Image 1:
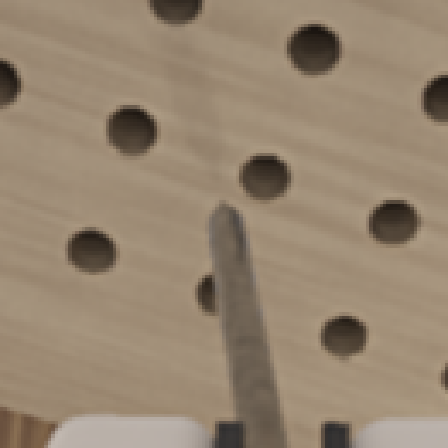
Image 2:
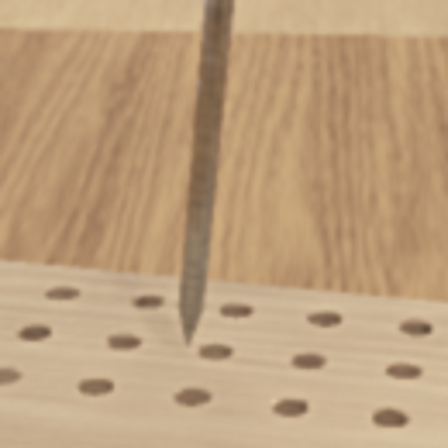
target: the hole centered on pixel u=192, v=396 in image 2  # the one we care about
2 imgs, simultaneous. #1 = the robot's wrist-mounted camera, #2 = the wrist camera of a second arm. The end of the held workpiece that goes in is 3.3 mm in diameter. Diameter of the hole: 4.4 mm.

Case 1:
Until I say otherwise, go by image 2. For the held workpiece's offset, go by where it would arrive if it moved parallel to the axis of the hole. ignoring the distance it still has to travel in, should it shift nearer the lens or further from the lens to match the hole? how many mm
nearer the lens, 10 mm
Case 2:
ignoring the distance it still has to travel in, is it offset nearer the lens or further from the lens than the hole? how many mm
further from the lens, 10 mm
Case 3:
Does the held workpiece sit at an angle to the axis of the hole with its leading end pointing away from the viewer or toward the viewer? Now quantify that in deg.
1° toward
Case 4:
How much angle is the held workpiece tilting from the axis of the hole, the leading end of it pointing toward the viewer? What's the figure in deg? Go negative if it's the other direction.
1
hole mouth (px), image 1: (219, 296)
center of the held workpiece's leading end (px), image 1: (222, 203)
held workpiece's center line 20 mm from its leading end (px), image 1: (239, 305)
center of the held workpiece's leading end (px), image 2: (187, 344)
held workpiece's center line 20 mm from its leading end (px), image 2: (202, 185)
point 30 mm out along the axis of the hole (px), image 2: (184, 144)
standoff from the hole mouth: 2 mm
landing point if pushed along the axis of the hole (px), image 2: (188, 358)
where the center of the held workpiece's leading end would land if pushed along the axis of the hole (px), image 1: (223, 194)
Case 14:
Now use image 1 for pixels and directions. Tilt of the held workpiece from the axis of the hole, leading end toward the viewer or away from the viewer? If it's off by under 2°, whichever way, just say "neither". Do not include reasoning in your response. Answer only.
neither
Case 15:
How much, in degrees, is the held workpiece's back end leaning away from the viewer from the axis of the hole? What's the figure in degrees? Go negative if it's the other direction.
-1
